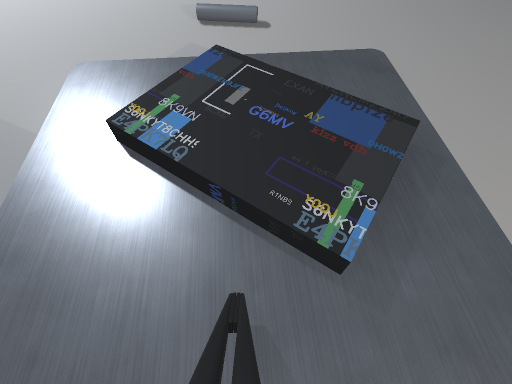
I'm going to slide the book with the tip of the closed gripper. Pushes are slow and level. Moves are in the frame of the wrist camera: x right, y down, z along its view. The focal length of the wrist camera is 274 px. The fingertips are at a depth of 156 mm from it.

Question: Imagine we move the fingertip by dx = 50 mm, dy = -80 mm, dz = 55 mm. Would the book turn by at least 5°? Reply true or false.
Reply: true

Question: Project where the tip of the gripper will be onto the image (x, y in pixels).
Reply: (307, 165)

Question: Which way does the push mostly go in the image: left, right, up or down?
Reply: up

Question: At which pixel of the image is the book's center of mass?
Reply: (262, 131)

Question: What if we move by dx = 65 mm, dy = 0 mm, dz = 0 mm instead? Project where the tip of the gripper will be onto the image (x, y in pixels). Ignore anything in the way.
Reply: (351, 297)
